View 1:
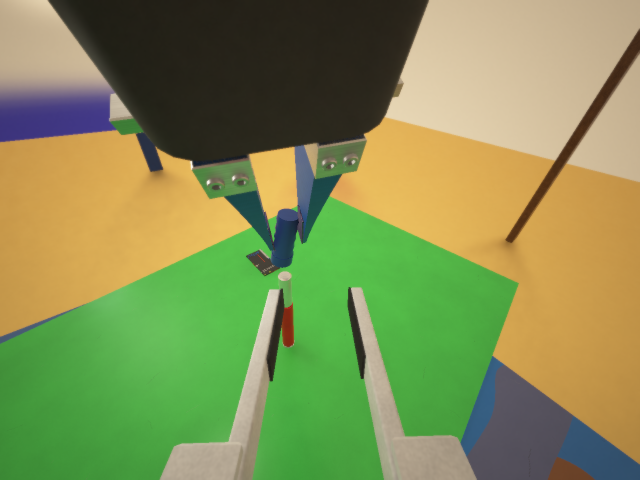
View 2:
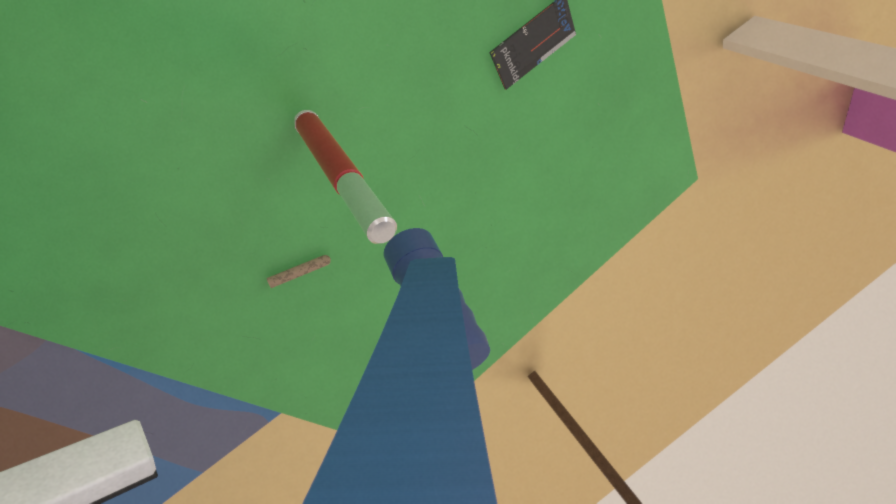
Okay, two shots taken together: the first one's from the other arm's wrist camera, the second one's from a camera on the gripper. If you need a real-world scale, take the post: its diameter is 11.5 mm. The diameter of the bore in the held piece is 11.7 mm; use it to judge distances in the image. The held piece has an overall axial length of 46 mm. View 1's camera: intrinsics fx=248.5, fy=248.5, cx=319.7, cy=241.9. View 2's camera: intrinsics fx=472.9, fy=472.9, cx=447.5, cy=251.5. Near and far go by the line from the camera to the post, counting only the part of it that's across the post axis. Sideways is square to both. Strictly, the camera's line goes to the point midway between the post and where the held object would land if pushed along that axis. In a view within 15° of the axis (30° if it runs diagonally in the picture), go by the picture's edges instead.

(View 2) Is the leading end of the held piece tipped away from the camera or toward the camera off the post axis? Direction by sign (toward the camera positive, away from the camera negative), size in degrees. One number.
+6
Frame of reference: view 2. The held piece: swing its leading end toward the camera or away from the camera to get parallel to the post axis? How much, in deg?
away, 6 deg
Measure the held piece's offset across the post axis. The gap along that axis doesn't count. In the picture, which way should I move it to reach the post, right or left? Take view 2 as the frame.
left
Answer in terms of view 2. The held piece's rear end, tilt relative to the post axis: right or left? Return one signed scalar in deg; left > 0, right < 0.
+7
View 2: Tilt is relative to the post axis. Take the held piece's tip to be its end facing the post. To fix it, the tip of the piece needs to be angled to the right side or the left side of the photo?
It needs to be angled to the left side.
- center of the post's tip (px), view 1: [284, 275]
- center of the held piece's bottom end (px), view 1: [281, 260]
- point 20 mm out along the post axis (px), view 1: [283, 257]
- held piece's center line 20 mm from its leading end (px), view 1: [284, 242]
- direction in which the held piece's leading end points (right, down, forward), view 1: [-0.21, 0.75, 0.63]
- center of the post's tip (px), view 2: [383, 232]
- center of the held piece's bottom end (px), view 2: [408, 247]
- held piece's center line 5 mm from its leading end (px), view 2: [413, 257]
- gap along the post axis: 14.1 mm
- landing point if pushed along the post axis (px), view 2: [392, 225]
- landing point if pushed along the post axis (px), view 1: [282, 272]
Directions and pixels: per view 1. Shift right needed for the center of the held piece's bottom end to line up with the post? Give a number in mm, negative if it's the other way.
+2.0
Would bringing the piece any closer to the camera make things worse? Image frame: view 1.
No
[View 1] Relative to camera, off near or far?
Far
